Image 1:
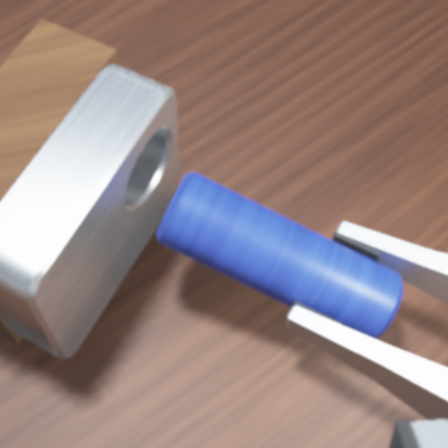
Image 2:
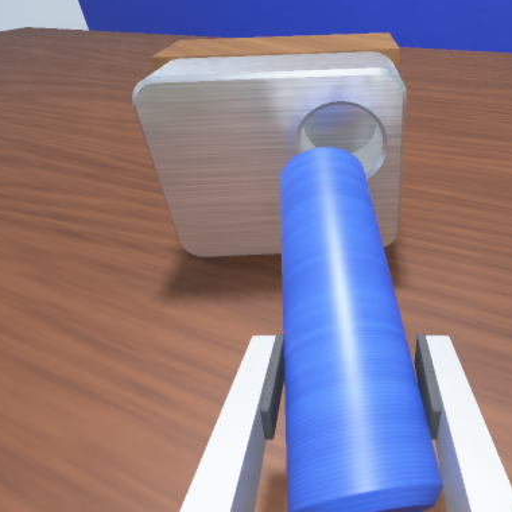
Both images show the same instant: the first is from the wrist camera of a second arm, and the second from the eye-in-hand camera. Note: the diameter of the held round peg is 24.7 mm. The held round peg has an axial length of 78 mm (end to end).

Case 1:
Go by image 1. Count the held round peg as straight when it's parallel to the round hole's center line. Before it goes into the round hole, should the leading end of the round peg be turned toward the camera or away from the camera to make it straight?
away
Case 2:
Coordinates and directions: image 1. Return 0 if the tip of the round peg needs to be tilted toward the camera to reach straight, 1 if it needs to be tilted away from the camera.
1
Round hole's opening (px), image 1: [149, 169]
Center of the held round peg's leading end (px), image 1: [170, 204]
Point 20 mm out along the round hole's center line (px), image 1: [204, 195]
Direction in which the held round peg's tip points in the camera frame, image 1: [-0.89, -0.44, 0.04]
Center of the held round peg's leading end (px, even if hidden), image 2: [322, 176]
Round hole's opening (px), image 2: [341, 146]
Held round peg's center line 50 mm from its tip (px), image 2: [345, 343]
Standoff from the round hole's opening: 11 mm
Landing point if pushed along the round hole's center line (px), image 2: [323, 158]
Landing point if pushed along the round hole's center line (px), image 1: [140, 189]
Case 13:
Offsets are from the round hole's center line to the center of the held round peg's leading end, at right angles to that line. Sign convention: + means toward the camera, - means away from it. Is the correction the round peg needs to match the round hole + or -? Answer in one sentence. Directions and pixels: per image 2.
The correction is +.
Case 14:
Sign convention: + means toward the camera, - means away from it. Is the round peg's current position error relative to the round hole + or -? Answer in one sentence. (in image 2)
The error is -.
